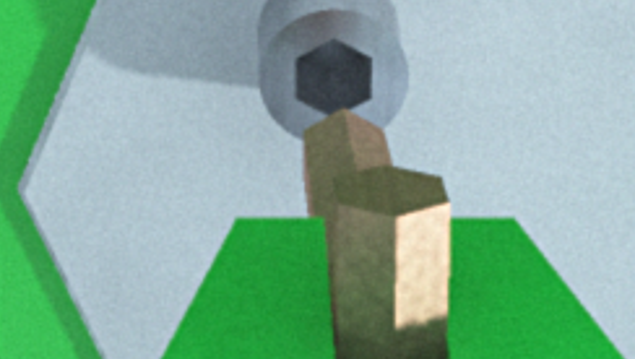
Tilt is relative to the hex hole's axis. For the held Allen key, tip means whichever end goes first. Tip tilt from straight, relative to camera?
5.2° away from the camera.
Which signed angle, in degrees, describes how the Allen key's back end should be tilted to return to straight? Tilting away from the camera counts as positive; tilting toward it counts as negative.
+5.2°
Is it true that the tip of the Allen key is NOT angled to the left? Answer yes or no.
no
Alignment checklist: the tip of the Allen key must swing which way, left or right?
right
